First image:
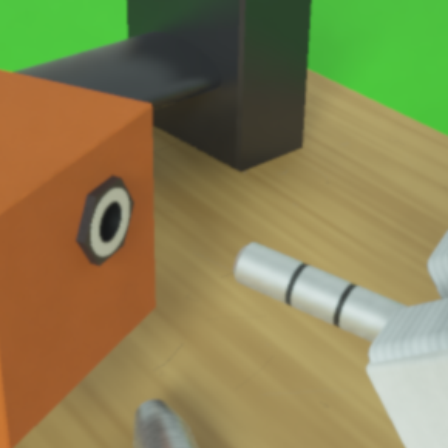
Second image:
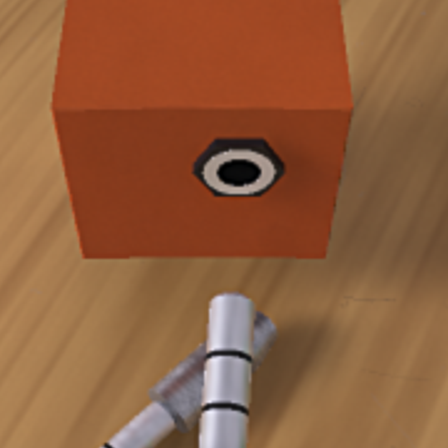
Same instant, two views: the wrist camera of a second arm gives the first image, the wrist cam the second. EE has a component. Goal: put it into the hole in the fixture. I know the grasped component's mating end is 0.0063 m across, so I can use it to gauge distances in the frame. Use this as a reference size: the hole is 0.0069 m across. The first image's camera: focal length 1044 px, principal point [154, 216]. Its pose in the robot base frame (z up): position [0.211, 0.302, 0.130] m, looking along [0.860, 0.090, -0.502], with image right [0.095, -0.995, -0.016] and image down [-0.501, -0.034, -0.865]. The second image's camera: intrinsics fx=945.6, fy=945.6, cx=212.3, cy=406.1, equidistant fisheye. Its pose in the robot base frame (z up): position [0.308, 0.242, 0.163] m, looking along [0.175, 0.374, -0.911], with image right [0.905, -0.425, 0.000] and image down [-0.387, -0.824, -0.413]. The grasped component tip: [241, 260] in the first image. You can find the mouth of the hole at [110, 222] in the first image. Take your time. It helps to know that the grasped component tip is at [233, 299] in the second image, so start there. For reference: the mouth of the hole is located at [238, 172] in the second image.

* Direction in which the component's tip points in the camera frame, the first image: [-0.82, -0.35, 0.45]
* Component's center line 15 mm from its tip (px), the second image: [226, 399]

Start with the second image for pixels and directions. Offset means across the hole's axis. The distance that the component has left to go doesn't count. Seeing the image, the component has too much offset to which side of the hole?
The left

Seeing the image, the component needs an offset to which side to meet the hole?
The right
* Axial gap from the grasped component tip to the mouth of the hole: 23.4 mm

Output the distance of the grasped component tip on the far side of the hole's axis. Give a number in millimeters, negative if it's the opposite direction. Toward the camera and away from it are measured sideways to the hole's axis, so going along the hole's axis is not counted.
-0.9

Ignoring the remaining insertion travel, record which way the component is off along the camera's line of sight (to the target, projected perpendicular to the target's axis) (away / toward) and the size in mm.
Toward, 0.9 mm
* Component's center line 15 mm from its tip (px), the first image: [333, 300]
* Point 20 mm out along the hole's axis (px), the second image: [241, 282]
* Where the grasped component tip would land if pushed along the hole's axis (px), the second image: [231, 169]
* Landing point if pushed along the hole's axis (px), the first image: [106, 220]

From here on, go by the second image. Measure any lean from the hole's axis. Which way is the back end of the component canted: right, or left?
It's canted left.
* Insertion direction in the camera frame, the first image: [-0.86, -0.24, 0.45]
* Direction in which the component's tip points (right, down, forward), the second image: [0.07, -0.94, 0.33]

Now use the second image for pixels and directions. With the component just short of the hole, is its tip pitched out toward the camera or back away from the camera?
Out toward the camera

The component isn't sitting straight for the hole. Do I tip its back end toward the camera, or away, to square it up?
Toward
